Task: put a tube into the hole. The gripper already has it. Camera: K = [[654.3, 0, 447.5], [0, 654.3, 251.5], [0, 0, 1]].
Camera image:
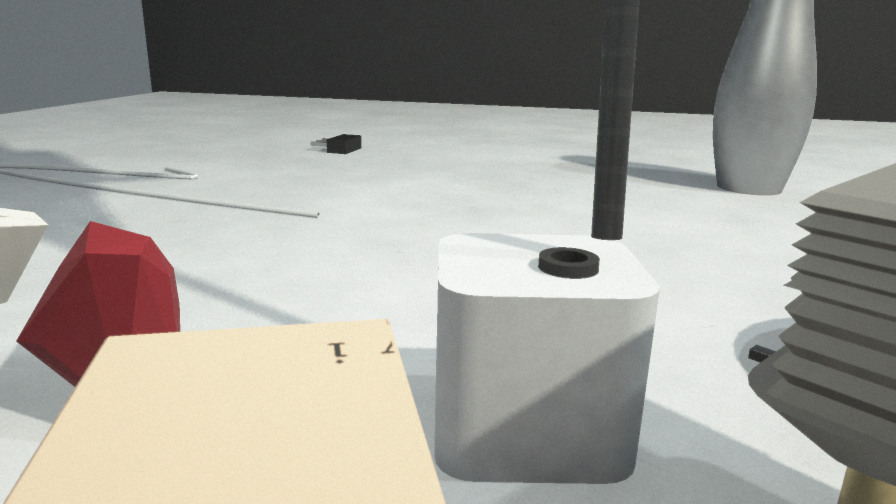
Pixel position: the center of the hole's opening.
[569, 256]

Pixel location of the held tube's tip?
[606, 237]

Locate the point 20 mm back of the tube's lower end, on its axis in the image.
[613, 130]

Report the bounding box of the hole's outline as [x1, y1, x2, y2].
[550, 250, 588, 262]

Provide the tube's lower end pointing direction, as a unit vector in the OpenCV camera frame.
[-0.01, 0.98, 0.21]

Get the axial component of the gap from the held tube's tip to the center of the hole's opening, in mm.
2.5

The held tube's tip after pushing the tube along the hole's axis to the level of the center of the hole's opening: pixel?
[605, 250]

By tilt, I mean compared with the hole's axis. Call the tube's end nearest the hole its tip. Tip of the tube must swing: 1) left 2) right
1

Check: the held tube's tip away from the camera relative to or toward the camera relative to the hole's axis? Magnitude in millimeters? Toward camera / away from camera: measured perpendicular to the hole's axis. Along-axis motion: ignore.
6.0 mm away

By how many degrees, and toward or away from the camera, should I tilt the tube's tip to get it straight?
6 degrees, away from the camera.
